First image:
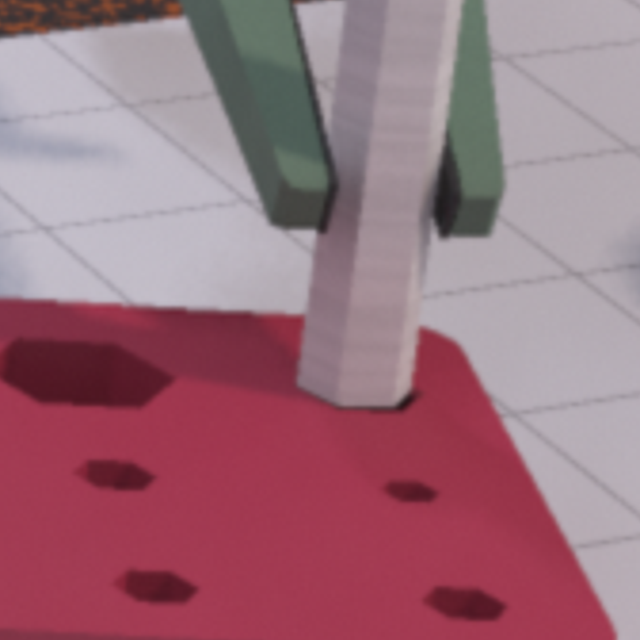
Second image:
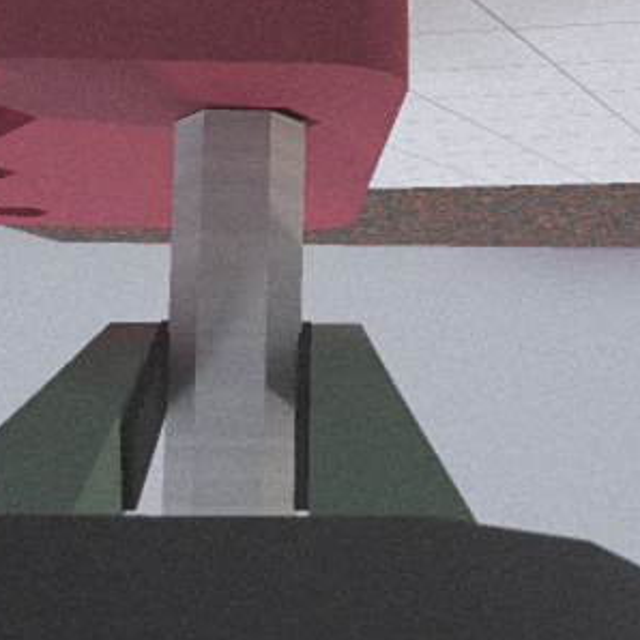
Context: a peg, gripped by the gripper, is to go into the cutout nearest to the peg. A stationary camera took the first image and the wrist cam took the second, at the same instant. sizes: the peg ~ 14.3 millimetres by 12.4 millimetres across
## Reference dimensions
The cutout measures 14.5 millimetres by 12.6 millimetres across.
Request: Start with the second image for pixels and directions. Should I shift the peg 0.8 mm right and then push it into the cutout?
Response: Not yet. Twist the peg 2° clockwise, as seen from its rear end. Then make that move, and slide it straight in.
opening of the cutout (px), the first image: (360, 389)
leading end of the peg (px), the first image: (353, 386)
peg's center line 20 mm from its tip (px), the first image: (373, 234)
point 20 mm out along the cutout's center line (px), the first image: (381, 236)
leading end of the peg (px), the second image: (240, 123)
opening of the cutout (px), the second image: (247, 121)
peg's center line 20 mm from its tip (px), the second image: (235, 304)
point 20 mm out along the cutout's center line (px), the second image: (245, 302)
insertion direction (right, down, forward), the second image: [0.00, -0.99, 0.17]
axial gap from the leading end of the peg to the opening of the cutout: 0.2 mm
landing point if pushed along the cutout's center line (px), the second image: (240, 121)
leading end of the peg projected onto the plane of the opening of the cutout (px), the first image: (353, 388)
